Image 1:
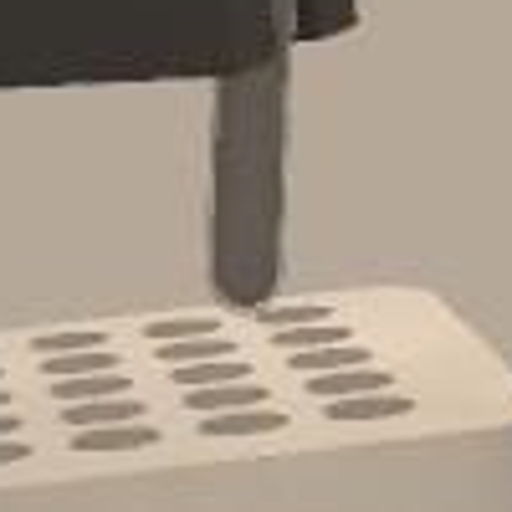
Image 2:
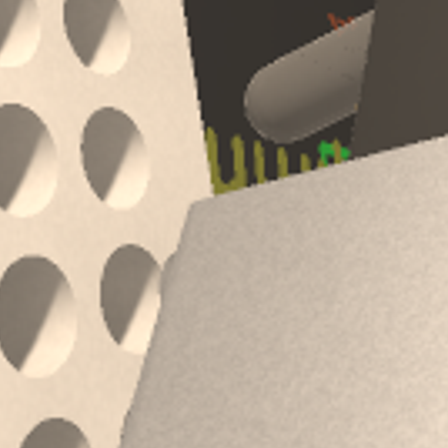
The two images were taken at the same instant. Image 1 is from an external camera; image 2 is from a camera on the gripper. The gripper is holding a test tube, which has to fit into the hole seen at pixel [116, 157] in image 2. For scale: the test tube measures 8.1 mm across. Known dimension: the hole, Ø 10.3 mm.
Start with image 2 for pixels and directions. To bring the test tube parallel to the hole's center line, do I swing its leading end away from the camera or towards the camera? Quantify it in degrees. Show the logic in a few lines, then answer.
If it were straight, the test tube would be seen about 59° from end-on
It's seen about 58° from end-on
Its rear end leans 59 - 58 = 1° towards the camera, so its leading end points away from the camera
Answer: towards, 1 degree
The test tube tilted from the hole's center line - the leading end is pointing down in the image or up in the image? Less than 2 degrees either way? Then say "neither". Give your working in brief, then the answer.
Leading end at (254, 117)
10 mm back along its center line: (333, 76)
If it were straight, that would be at (340, 90)
The difference has a component of 14.7 px up in the image
At about 10.1 px/mm, that's 14.7 / 10.1 = 1.5 mm
Its rear end leans asin(1.5 / 10) = 9° that way, so its leading end points down in the image
Answer: down
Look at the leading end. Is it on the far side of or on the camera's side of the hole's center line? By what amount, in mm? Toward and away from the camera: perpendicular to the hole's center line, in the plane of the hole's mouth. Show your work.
Image 2: leading end at (254, 117), hole at (116, 157)
Image 1: leading end at (243, 313), hole at (241, 423)
Let g be the gap along the axis, d the offset away from image 2's camera, and s the offset downward in image 2
s ≈ 0.3 mm
In image 2 it looks 13.7 mm out along the axis: 0.8 g + 0.59 d = 13.7
In image 1 it looks 11.3 mm out along the axis: 0.97 g - 0.21 d - 0.07 s = 11.3
Solving: g = 12.9 mm, d = 5.7 mm
Answer: far side, 5.7 mm
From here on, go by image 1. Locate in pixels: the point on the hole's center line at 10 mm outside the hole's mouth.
(231, 331)
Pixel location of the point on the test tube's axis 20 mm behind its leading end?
(250, 119)
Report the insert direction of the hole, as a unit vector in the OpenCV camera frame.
[0.08, 0.95, 0.29]
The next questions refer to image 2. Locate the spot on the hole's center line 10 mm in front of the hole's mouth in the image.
(199, 131)
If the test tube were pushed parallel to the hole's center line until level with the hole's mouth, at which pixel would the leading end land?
(149, 150)
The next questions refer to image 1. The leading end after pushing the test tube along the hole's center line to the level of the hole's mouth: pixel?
(255, 434)
